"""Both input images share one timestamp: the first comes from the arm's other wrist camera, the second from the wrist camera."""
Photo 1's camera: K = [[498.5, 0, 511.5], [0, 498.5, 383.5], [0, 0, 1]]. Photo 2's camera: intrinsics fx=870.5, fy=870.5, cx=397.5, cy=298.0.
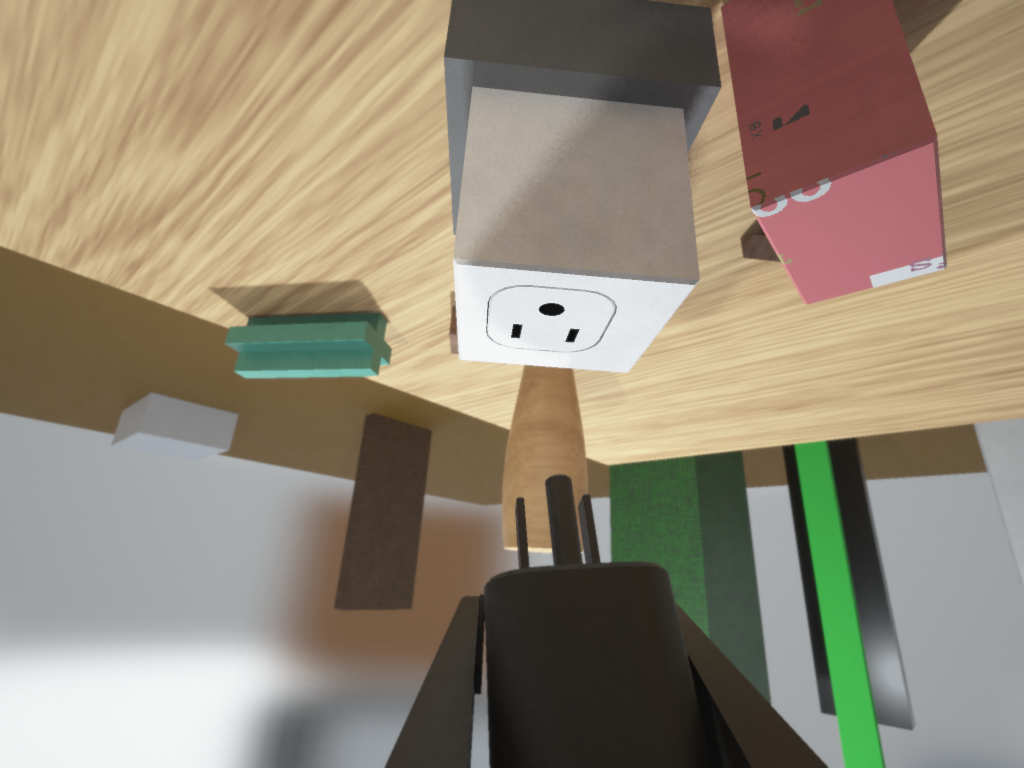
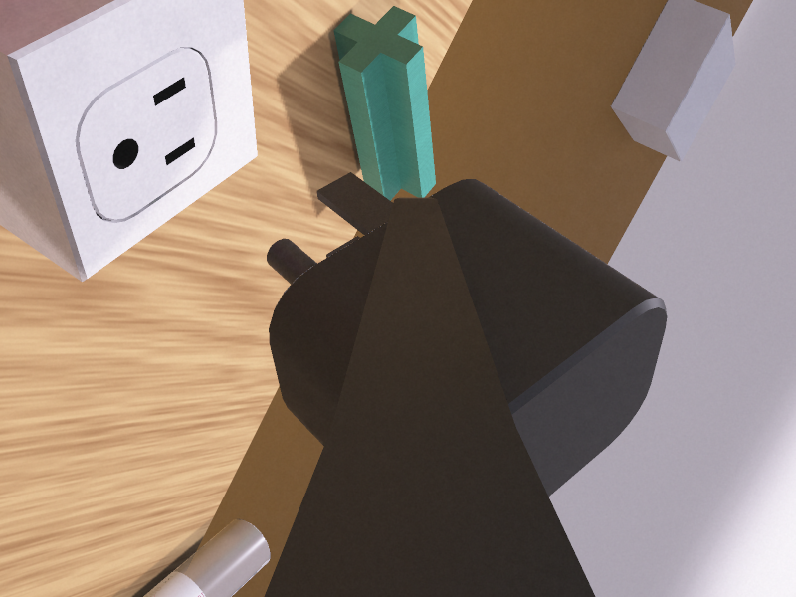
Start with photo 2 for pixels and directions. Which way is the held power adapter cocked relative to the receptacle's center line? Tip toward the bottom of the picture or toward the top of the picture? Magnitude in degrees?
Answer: up, 7 degrees
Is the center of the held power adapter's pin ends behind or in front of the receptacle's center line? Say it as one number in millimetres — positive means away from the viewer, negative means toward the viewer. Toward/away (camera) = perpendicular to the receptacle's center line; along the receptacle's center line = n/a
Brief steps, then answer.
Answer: Photo 2: tip at (310, 232), receptacle at (152, 136)
Photo 1: tip at (554, 491), receptacle at (547, 323)
Let g be the gap along the axis, d the offset away from photo 2's camera, and s the offset downward in photo 2
s ≈ 0.5 mm
In photo 2 it looks 26.1 mm out along the axis: 0.77 g + 0.64 d = 26.1
In photo 1 it looks 2.2 mm across the axis (right is positive): -0.87 d - 0.5 s = 2.2
Solving: g = 36.2 mm, d = -2.8 mm
Answer: -2.8
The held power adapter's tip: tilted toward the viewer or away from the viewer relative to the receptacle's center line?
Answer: away
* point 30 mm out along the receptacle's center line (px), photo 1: (543, 459)
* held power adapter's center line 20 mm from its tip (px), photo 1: (567, 605)
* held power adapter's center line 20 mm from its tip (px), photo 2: (396, 303)
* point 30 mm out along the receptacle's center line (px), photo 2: (287, 215)
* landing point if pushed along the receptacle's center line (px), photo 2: (141, 133)
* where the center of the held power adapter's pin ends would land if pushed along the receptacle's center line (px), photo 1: (558, 319)
